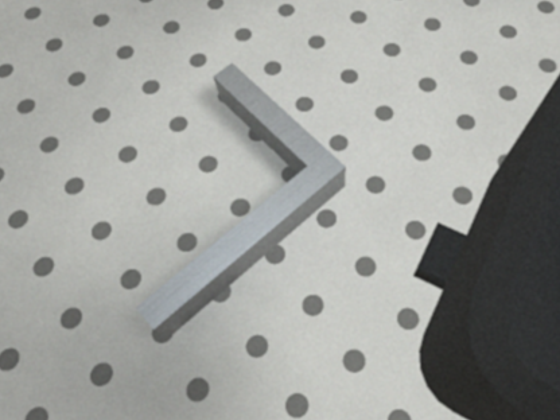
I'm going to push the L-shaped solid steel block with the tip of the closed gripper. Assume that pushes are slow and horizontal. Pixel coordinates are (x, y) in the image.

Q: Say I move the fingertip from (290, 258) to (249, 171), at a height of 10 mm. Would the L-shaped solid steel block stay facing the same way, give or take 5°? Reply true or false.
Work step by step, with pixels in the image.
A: In the image, it goes mostly up.
The center of mass is at (258, 191). Projected to the push's height, it's at (259, 195).
The push's line passes through the center of mass.
Pushing up, through the center of mass, slides it with almost no turn.
Answer: true
